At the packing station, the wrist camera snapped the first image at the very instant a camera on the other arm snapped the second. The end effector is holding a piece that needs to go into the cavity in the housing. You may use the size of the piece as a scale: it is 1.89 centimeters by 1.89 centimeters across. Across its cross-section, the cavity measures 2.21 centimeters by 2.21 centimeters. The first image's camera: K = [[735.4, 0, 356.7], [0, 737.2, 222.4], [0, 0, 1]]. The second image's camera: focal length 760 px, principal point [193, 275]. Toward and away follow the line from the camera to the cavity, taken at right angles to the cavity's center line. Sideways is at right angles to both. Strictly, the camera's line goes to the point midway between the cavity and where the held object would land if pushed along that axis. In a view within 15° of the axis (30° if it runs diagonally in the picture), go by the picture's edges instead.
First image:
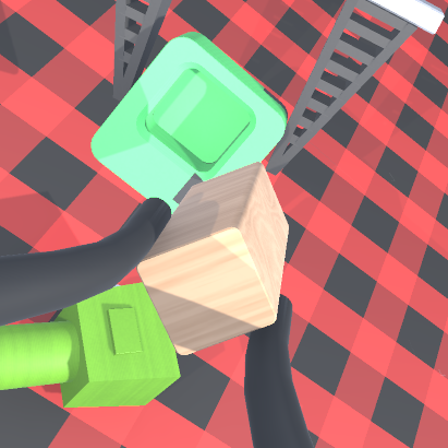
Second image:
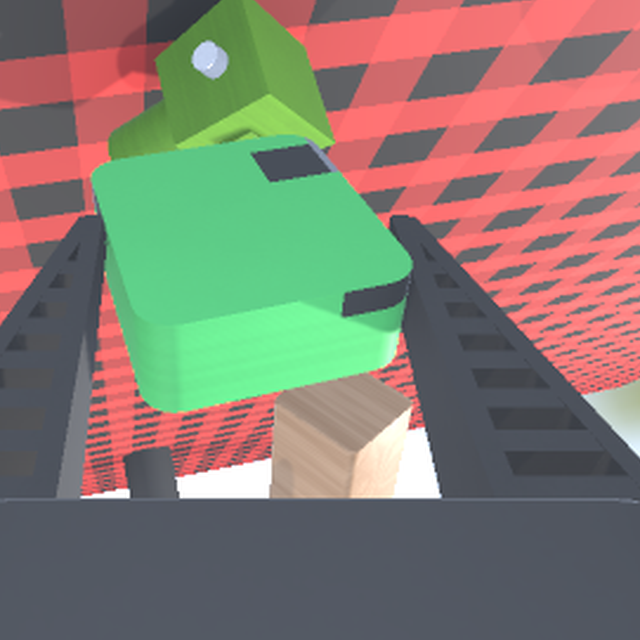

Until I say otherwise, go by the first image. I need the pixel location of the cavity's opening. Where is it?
[196, 122]
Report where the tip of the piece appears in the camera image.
[240, 209]
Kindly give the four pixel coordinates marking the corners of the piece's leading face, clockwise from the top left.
[188, 187], [261, 159], [290, 230], [219, 257]
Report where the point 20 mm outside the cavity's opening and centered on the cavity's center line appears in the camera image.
[181, 139]
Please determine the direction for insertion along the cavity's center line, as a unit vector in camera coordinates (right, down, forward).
[-0.03, -0.33, 0.94]
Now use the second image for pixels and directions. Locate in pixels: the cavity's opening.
[241, 316]
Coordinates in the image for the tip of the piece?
[343, 400]
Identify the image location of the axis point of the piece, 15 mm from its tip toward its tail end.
[336, 455]
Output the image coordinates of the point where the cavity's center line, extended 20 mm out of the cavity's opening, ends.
[239, 404]
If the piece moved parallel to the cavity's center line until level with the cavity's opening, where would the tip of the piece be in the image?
[360, 284]
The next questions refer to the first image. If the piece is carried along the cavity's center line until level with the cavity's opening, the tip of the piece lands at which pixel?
[252, 178]
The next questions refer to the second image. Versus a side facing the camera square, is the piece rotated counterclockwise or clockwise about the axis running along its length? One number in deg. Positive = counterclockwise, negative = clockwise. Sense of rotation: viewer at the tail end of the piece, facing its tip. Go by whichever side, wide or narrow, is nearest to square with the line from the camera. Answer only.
33
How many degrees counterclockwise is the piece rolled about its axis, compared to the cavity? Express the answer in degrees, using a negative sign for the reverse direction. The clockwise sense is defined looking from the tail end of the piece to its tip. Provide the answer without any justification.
-28
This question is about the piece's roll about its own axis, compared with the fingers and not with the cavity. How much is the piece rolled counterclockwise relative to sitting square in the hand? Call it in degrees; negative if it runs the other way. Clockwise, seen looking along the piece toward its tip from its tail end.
-28
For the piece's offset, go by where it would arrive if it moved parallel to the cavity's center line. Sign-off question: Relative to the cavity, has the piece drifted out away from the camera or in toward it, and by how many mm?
Out away from the camera, 10.6 mm
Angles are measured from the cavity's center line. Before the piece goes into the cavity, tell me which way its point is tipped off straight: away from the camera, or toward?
Away
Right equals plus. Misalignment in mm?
18.3 mm
